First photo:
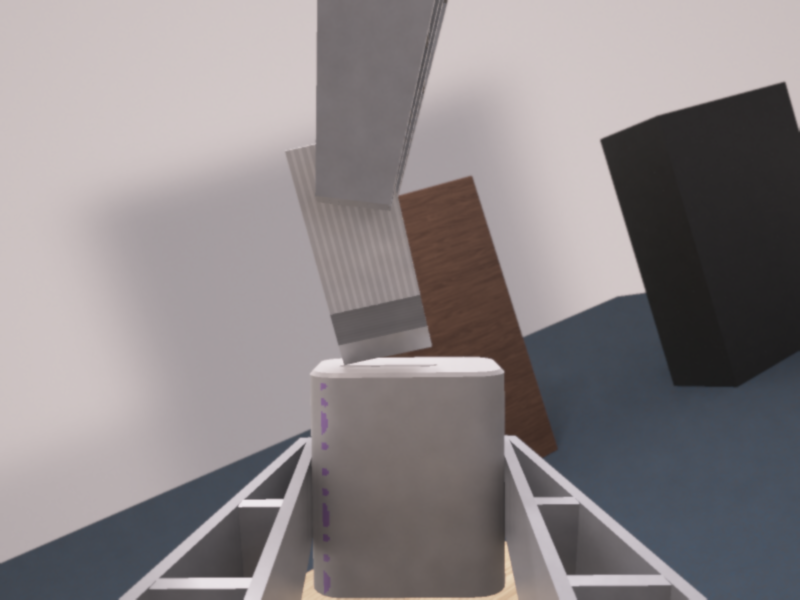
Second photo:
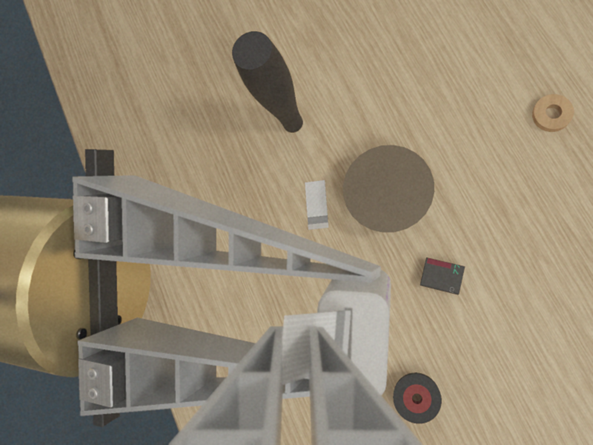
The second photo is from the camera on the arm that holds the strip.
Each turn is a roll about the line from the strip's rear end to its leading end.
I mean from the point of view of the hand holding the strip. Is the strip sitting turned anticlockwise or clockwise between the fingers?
clockwise
